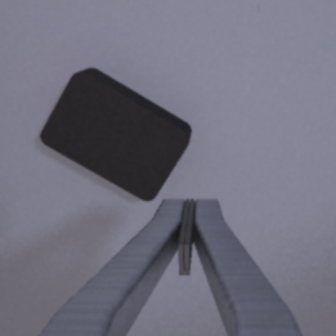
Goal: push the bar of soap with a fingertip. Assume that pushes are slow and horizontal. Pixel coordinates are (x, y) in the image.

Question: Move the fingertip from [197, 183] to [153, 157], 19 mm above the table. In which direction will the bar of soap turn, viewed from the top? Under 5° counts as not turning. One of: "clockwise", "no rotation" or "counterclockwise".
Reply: no rotation
